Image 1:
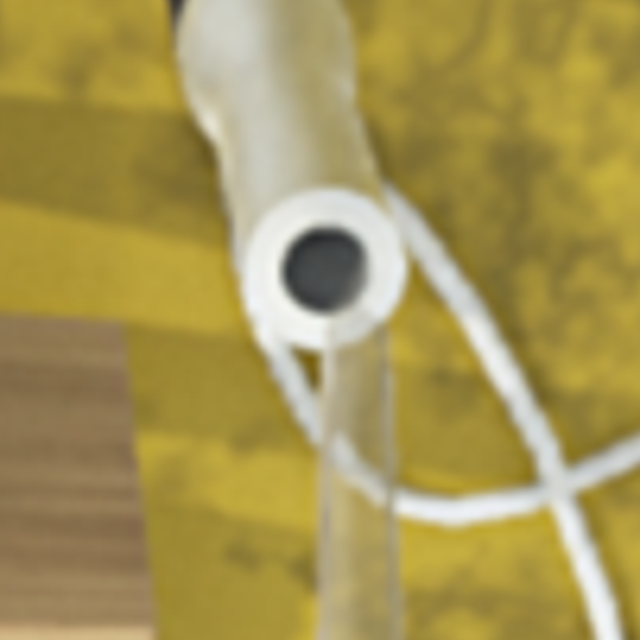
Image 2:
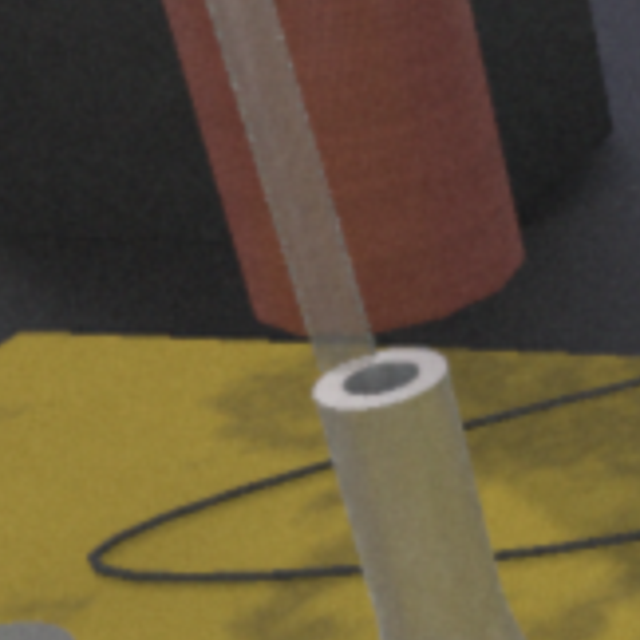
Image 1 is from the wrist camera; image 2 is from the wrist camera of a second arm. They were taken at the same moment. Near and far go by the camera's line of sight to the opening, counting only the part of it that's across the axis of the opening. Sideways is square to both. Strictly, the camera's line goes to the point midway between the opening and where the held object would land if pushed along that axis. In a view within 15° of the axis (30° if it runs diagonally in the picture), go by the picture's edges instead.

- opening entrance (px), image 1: (325, 271)
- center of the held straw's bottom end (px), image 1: (355, 340)
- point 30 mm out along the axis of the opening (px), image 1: (375, 453)
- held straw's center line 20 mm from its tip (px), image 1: (357, 455)
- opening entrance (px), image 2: (381, 378)
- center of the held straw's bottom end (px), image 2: (348, 363)
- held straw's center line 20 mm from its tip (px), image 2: (298, 195)
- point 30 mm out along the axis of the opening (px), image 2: (318, 138)
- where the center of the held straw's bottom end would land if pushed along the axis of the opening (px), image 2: (358, 398)
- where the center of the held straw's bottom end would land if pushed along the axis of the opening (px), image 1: (348, 315)

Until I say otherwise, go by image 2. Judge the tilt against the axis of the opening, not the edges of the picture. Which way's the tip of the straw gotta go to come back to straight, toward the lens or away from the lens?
Away

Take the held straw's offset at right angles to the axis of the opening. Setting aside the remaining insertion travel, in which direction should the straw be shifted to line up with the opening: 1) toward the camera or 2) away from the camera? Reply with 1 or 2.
2

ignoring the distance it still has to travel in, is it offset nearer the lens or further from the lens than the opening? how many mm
nearer the lens, 3.7 mm

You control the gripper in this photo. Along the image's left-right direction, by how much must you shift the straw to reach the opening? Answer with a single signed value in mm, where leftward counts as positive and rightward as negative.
-2.7 mm

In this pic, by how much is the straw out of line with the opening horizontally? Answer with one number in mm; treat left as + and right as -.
+2.7 mm
